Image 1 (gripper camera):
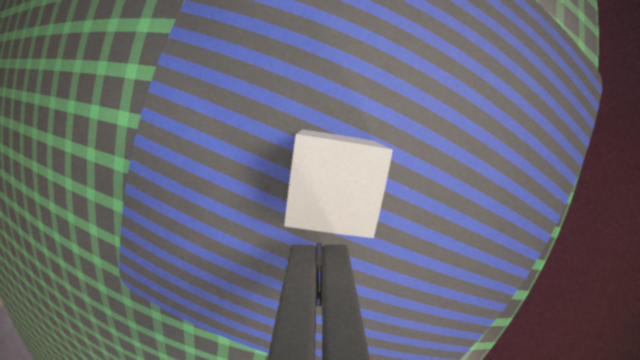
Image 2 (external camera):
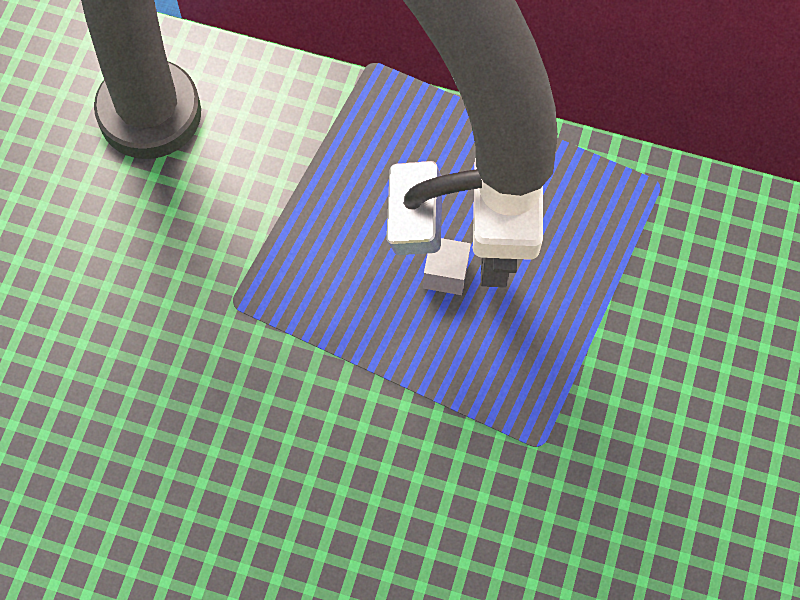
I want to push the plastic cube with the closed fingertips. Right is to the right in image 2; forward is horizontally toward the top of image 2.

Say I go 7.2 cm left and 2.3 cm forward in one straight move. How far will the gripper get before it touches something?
About 1.2 cm
